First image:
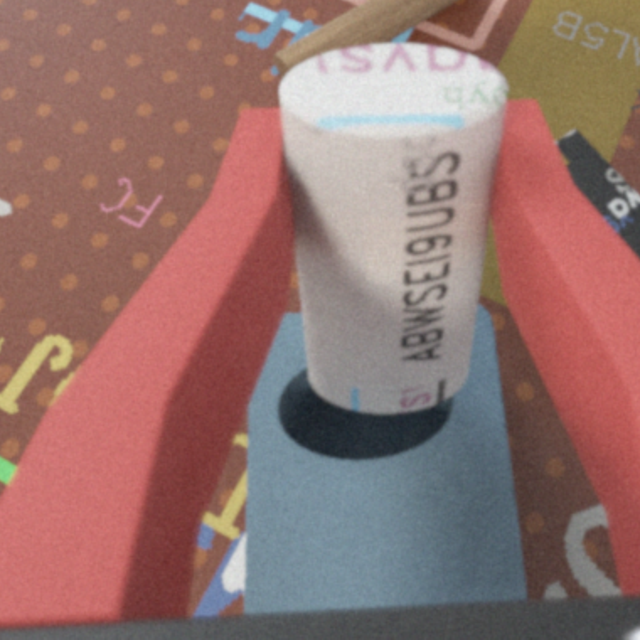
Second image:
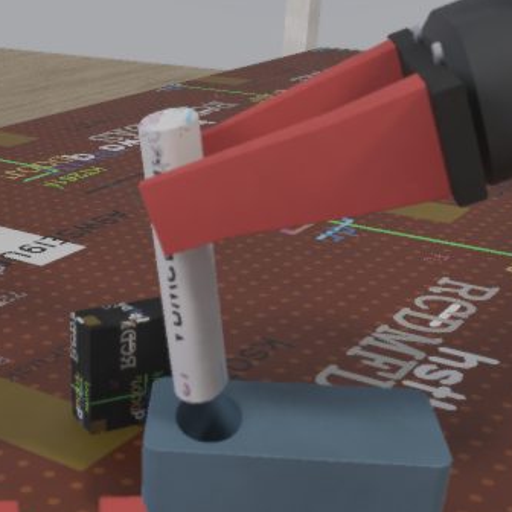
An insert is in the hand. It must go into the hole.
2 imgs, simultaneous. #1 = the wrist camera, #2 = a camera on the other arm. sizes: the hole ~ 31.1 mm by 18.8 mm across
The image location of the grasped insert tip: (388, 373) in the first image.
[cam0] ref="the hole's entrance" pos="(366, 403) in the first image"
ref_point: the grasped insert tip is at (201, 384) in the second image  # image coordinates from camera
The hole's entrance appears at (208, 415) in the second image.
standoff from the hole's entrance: 0.008 m
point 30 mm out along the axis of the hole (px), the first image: (360, 347)
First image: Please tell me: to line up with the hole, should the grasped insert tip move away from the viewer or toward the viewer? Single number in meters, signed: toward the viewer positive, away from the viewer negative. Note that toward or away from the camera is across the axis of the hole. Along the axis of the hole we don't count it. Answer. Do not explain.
0.003
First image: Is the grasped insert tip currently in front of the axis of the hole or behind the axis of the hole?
behind
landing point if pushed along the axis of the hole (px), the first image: (389, 386)
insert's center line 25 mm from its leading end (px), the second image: (190, 301)
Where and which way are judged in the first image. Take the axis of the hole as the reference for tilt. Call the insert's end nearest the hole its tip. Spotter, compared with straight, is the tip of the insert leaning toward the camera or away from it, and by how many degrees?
Toward the camera, 9.2°
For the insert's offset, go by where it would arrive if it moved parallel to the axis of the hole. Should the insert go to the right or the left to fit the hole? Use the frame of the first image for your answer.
It should go to the left.
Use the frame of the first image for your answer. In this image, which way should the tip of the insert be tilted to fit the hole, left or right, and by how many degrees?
Right, 1.9 degrees
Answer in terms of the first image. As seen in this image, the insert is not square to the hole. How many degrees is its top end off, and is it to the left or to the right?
1.9 degrees, to the right
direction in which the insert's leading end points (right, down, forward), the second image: [0.17, 0.89, 0.43]
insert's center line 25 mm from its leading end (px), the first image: (390, 297)
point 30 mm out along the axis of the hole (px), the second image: (214, 316)
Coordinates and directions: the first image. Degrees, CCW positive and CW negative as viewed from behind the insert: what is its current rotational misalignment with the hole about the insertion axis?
-1.9°
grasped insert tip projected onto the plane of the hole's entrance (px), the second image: (200, 408)
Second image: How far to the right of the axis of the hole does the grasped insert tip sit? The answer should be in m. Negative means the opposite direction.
-0.003
